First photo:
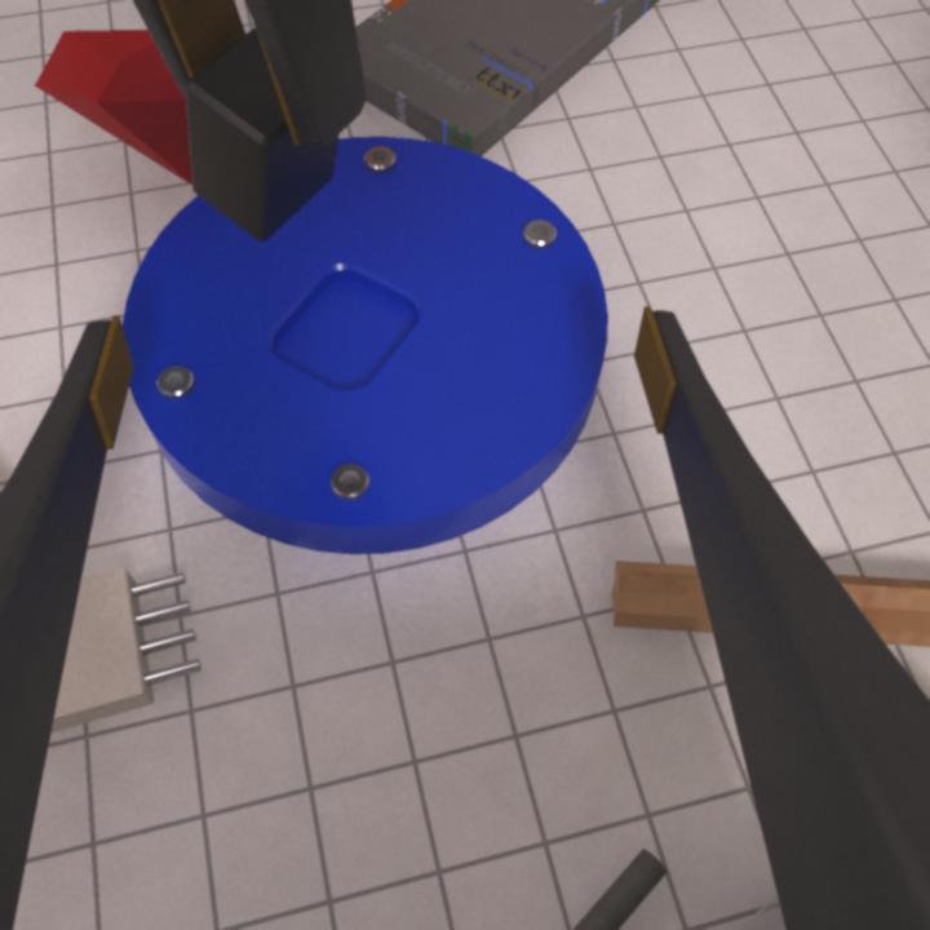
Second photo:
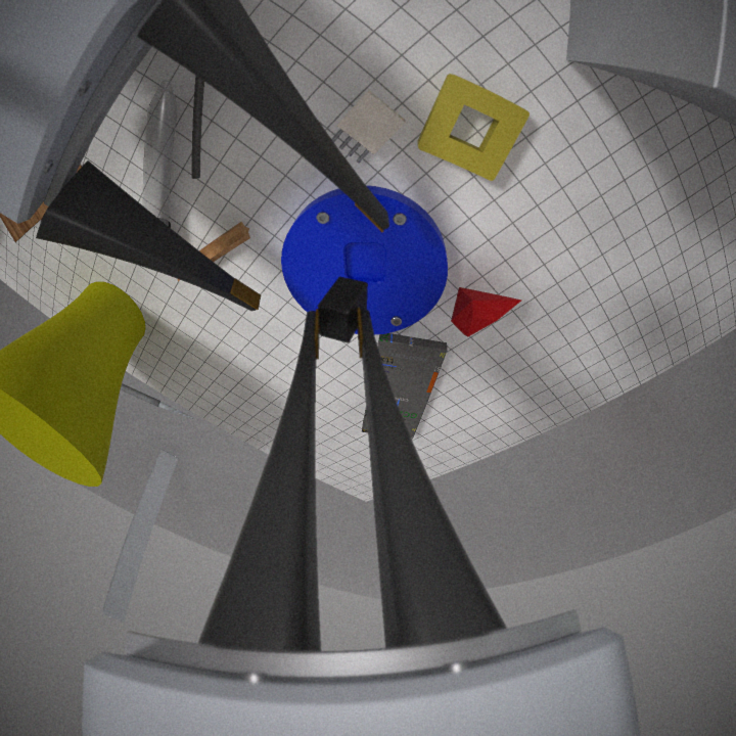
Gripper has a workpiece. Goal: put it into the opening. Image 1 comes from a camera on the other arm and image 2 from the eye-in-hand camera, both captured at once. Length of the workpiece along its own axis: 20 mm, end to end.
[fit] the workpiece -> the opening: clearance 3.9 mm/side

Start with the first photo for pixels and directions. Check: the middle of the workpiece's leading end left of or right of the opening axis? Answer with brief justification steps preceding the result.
Leading end at (264, 185), opening at (345, 324)
Gap along the axis ≈ 43.4 mm
Pushed straight in, it lands at (306, 368)
Its miss has a component of 46.4 px left
Scale that way ≈ 5.71 px/mm
Offset = 46.4 / 5.71 = 8.1 mm
Final answer: Left
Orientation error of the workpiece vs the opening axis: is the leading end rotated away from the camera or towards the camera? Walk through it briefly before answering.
If it were straight, the workpiece would be seen about 46° from end-on
It's seen about 37° from end-on
Its tail end leans 46 - 37 = 9° towards the camera, so its leading end points away from the camera
Final answer: Away
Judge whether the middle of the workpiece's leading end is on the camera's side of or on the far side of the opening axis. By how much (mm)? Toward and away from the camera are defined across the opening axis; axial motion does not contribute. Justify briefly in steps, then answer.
The first photo: leading end at (264, 185), opening at (345, 324)
The second photo: leading end at (353, 294), opening at (364, 263)
Let g be the gap along the axis, d the offset away from the first photo's camera, and s the offset to the right in the first photo
s ≈ -8.1 mm
In the first photo it looks 19.8 mm out along the axis: 0.61 g + 0.79 d + 0.03 s = 19.8
In the second photo it looks -2.0 mm across the axis (right is positive): 0.83 d - 0.56 s = -2.0
Solving: g = 43.1 mm, d = -7.9 mm
Final answer: Camera's side, 7.9 mm
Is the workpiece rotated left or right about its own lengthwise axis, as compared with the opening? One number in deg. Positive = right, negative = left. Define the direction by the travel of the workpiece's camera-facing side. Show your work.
Across its leading end, its midline runs from (233, 161) to (295, 208)
Matched to the opening, that would run from (231, 162) to (297, 207)
So it's rolled about 3° left
Final answer: -3
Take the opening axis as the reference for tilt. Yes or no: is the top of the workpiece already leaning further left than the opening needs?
no
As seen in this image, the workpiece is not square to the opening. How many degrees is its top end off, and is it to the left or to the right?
10 degrees, to the right
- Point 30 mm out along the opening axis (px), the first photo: (326, 203)
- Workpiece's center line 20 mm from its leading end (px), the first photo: (268, 78)
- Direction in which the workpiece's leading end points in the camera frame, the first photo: [-0.21, 0.35, 0.91]
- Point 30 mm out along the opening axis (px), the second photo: (357, 297)
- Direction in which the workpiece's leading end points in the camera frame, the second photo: [0.33, -0.69, 0.65]
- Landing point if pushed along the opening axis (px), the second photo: (364, 243)
